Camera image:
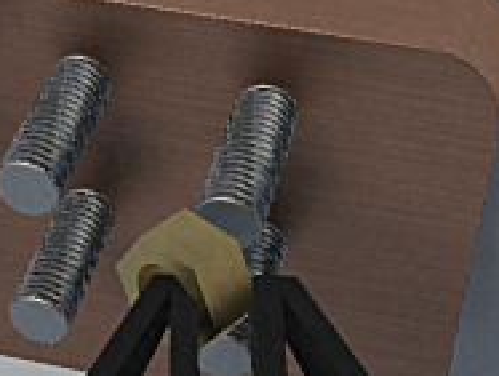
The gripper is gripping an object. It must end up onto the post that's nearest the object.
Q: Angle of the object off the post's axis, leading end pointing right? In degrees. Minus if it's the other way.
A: +29

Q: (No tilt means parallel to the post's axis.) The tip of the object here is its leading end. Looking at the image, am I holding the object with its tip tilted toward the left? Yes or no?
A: No
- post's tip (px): [225, 225]
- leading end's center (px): [210, 269]
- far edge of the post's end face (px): [217, 249]
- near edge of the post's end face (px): [234, 201]
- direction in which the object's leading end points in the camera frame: [0.70, -0.49, 0.52]
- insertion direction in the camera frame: [0.27, -0.70, 0.66]
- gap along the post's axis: 7.2 mm
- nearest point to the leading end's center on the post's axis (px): [210, 269]
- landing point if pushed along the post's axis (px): [225, 225]
